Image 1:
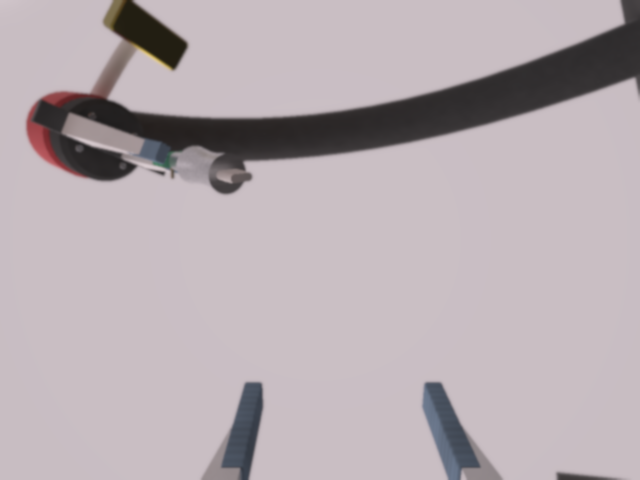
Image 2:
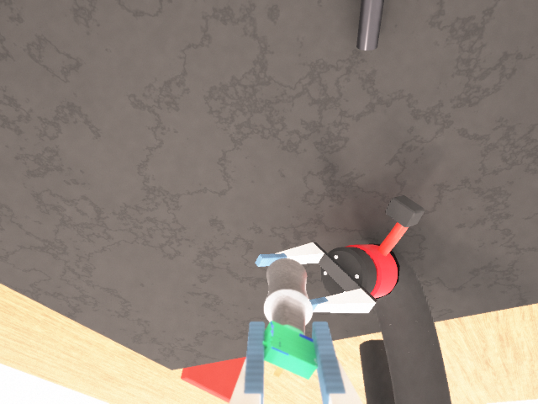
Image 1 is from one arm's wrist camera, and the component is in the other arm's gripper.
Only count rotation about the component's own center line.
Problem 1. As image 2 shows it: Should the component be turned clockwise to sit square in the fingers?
no
